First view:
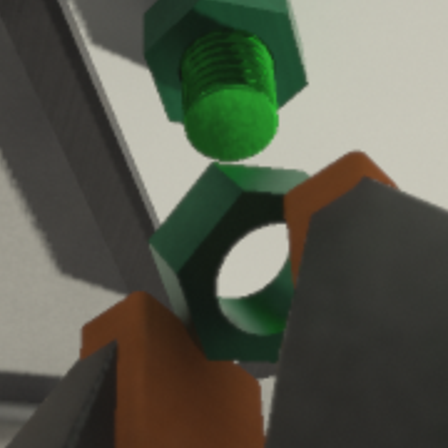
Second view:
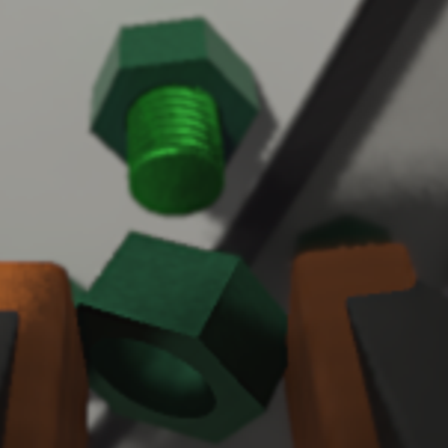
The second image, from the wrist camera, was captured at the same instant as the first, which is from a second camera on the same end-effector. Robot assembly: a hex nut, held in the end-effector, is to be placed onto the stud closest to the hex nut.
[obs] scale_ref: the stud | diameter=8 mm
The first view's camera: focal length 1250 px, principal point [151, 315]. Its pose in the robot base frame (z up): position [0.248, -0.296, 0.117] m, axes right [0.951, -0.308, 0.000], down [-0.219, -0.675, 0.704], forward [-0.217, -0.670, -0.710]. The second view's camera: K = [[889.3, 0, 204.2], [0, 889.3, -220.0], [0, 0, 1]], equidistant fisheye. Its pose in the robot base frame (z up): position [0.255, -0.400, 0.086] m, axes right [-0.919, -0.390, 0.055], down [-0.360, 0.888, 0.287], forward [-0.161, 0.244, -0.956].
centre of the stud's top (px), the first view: [230, 126]
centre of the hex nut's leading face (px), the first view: [238, 246]
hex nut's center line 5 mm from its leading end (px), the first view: [263, 270]
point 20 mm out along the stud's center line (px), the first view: [243, 295]
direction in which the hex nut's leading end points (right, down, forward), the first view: [-0.30, -0.40, 0.87]
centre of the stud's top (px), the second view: [176, 186]
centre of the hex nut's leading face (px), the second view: [196, 303]
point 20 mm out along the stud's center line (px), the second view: [186, 395]
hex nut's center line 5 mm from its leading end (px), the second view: [164, 359]
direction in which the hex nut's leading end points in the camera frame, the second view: [0.39, -0.31, 0.87]
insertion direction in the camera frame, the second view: [-0.06, -0.29, 0.96]
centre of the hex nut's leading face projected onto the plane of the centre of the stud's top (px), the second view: [187, 175]
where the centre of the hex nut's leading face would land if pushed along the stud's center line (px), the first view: [230, 140]
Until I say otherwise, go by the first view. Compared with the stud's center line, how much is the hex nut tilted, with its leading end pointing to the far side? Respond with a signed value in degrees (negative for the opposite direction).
18
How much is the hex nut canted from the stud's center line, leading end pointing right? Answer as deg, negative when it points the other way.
-19
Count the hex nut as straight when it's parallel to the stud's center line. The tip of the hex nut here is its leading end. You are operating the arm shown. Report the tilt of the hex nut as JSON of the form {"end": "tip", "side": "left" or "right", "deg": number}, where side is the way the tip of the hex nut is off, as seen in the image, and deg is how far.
{"end": "tip", "side": "left", "deg": 19}
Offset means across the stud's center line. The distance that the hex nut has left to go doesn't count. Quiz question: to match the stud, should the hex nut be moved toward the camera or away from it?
Toward it
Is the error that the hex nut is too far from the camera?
Yes
